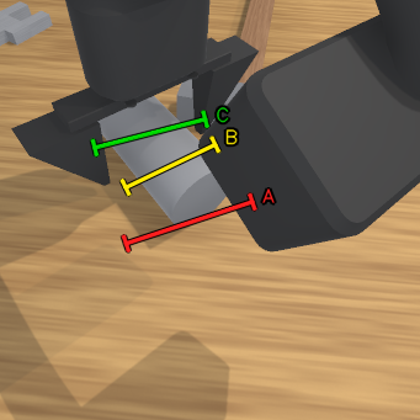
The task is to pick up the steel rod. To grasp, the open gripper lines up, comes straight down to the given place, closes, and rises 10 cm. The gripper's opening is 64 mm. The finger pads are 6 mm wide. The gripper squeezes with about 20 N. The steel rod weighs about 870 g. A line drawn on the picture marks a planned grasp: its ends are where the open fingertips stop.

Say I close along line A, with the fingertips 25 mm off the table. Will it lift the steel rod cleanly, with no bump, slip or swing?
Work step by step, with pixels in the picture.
Open fingertips: [126, 243] and [252, 201]
Way in: clear.
Between the pads: nothing. They close 6 mm to the side of it.
Answer: No.
